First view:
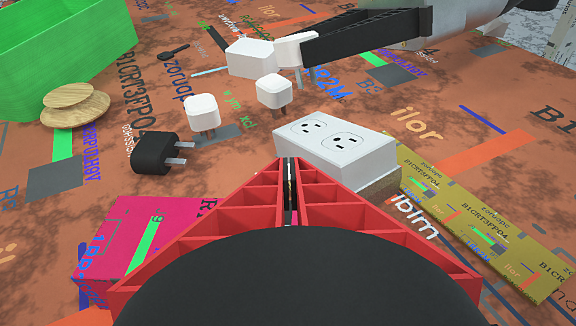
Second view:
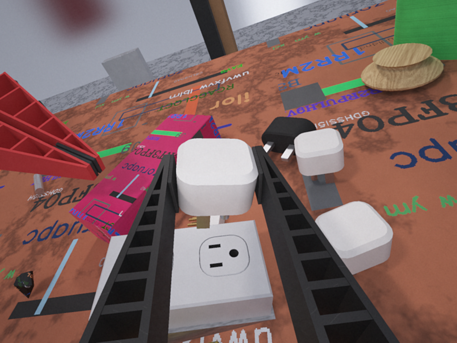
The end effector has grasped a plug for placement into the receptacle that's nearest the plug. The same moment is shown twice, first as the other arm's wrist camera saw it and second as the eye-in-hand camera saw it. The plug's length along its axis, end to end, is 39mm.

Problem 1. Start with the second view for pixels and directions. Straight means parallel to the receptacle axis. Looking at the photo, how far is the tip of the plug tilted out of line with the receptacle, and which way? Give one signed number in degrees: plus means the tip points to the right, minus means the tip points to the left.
-7°
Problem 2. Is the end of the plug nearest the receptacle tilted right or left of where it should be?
left
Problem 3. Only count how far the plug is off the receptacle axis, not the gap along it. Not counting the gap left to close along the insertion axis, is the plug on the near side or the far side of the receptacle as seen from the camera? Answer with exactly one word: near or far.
near
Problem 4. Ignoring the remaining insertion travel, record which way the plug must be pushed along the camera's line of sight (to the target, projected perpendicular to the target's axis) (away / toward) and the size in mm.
Away, 1.2 mm
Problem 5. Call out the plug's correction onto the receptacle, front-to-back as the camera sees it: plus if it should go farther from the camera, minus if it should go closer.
+1.2 mm
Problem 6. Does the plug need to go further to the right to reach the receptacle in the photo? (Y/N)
Y
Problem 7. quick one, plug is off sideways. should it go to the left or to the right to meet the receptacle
to the right
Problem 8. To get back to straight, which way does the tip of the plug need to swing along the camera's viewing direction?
Toward the camera
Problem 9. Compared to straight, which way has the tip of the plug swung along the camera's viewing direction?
Away from the camera
